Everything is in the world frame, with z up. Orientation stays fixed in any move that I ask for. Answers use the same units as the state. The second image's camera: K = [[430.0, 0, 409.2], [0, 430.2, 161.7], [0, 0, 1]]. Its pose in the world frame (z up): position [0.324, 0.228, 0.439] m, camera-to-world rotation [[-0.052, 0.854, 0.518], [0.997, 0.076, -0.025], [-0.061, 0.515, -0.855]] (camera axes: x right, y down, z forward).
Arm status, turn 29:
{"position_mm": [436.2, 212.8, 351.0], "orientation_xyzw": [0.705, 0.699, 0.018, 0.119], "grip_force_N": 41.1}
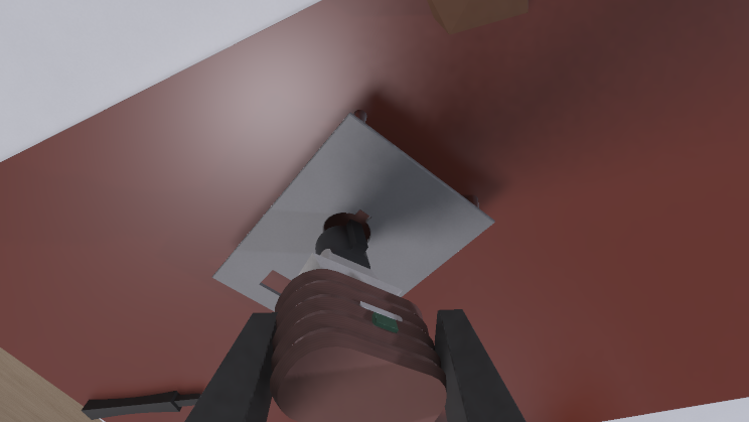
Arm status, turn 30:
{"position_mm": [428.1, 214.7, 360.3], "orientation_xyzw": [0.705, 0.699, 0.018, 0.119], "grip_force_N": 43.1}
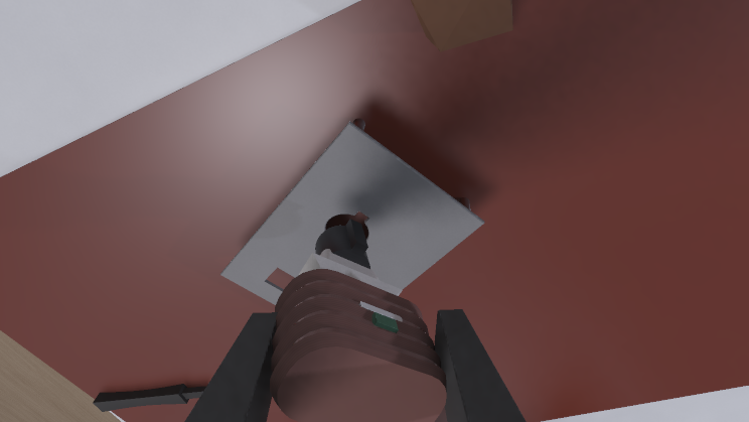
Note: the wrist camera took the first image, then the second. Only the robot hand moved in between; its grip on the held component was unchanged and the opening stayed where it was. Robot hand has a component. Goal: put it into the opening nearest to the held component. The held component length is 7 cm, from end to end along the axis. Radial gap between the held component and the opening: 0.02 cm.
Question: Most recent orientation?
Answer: [0.705, 0.699, 0.018, 0.119]
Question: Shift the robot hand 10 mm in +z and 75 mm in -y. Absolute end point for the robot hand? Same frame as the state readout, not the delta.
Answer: [428.1, 139.7, 370.3]
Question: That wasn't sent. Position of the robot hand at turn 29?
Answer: [436.2, 212.8, 351.0]
